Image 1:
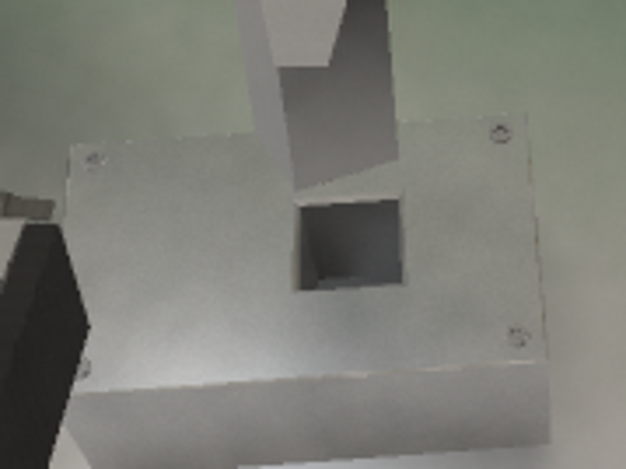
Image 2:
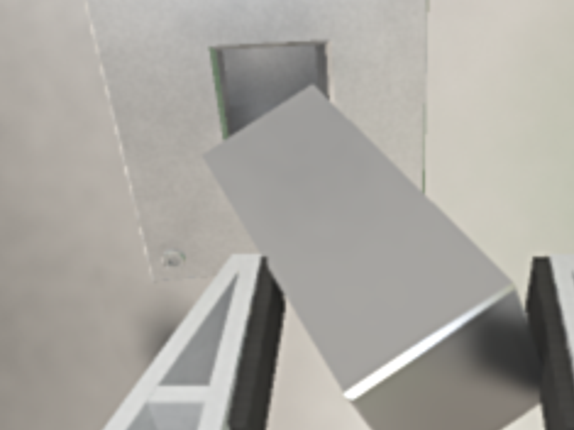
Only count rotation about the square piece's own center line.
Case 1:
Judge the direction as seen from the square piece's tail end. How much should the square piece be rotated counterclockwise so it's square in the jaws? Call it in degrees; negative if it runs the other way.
-23
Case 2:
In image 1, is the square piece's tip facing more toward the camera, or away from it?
away
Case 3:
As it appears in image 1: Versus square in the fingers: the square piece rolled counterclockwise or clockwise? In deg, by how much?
counterclockwise, 23°
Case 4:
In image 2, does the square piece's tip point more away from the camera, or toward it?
away
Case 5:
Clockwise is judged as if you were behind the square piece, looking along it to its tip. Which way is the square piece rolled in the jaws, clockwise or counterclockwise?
counterclockwise
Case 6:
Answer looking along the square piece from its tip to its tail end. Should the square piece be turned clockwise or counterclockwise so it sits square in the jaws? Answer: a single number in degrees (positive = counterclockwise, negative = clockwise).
+23
